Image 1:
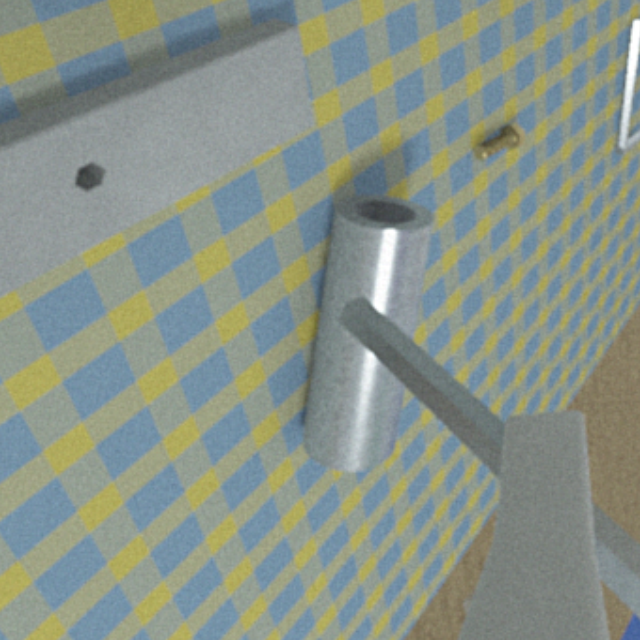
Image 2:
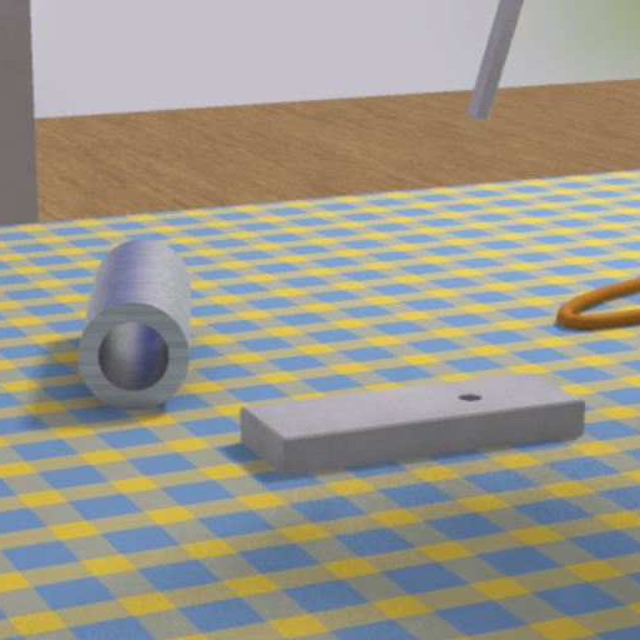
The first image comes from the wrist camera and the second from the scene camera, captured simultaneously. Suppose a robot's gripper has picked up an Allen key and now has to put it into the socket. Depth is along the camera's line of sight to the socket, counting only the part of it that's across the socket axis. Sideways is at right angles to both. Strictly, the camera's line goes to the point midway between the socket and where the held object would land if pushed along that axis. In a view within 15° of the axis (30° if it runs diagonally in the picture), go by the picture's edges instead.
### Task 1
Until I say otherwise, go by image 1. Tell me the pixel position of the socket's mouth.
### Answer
(91, 176)
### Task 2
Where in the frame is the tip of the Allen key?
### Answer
(354, 312)
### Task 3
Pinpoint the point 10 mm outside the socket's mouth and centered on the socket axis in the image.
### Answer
(121, 192)
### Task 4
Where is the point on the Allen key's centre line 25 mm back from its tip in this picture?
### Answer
(450, 402)
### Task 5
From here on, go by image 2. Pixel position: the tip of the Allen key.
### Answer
(477, 118)
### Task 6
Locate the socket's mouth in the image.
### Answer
(470, 397)
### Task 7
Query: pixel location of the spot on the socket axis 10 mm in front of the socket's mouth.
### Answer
(471, 359)
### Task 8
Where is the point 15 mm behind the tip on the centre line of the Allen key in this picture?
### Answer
(494, 58)
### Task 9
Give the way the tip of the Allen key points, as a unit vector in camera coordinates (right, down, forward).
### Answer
[-0.26, 0.94, 0.21]
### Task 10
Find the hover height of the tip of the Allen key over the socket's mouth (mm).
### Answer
70.7 mm
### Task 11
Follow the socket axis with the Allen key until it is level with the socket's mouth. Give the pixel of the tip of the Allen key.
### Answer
(469, 397)
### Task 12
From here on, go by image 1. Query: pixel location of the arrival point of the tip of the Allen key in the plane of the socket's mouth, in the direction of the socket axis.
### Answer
(91, 177)
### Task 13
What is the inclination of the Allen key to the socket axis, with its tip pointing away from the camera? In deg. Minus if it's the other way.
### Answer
11.5
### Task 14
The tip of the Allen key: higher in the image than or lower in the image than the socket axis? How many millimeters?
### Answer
Lower, 0.1 mm
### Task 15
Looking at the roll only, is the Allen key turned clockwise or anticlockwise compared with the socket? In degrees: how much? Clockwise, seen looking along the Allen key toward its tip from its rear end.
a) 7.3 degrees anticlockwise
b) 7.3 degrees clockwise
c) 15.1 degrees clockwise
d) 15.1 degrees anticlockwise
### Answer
b
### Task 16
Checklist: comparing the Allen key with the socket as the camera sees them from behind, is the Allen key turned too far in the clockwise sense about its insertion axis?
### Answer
Yes
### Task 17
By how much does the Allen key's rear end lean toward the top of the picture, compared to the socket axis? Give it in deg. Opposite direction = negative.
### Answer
-10.8
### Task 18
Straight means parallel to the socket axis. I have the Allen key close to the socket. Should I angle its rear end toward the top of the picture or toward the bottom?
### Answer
Top
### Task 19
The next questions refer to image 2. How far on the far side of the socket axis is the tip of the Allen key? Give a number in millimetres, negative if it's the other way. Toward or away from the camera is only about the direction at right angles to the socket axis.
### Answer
0.1
